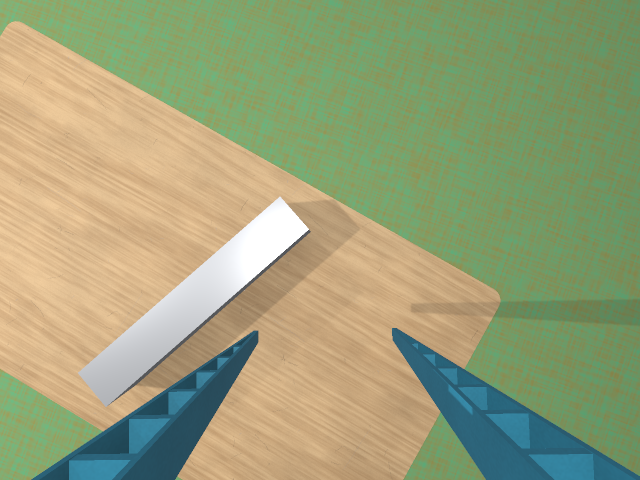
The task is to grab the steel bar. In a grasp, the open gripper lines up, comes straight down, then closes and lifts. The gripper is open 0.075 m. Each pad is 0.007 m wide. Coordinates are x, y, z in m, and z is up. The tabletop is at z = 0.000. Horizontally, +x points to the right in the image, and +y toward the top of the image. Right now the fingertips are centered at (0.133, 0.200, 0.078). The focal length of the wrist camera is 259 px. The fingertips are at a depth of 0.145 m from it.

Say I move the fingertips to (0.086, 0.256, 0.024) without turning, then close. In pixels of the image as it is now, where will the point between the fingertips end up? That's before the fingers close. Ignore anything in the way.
(263, 239)

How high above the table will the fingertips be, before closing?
0.024 m

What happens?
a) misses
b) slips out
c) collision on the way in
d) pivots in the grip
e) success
b

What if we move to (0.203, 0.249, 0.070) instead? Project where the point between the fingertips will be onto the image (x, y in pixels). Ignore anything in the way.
(443, 247)

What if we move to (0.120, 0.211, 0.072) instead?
(301, 313)

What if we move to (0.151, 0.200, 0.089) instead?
(360, 342)

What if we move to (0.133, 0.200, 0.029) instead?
(324, 313)

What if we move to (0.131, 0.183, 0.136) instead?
(320, 444)

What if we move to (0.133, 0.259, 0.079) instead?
(325, 231)

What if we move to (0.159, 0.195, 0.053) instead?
(363, 330)
